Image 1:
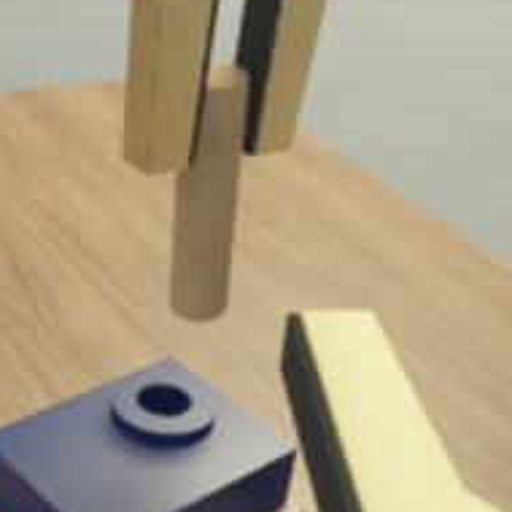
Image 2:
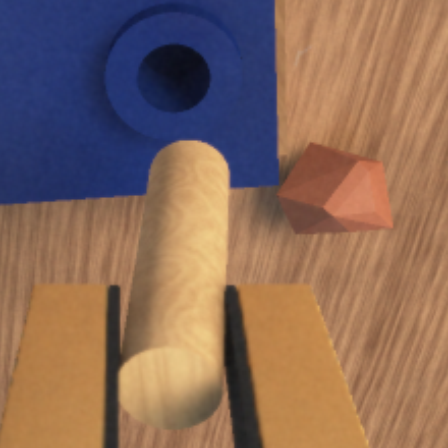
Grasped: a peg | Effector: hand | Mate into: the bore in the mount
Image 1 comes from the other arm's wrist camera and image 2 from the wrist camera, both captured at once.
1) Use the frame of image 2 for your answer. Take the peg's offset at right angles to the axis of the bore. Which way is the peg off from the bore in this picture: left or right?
right
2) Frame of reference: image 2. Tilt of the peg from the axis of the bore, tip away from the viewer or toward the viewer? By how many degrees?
0°
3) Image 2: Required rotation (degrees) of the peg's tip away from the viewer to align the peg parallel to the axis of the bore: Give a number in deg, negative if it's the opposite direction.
0
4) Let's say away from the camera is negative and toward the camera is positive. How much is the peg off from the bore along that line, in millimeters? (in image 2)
-4.6 mm
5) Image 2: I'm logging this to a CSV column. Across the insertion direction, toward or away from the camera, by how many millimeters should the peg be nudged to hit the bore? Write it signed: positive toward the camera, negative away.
4.6
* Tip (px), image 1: [197, 305]
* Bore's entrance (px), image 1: [164, 399]
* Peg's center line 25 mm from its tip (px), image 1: [205, 203]
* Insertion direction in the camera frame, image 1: [-0.05, 0.85, 0.52]
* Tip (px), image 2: [189, 175]
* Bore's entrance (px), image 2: [173, 78]
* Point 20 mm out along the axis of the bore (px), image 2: [173, 129]
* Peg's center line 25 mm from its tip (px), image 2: [181, 261]
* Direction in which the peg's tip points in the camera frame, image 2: [0.10, -0.56, 0.82]
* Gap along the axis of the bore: 27.6 mm
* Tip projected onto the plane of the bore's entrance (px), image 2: [187, 102]
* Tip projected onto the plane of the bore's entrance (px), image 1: [184, 407]
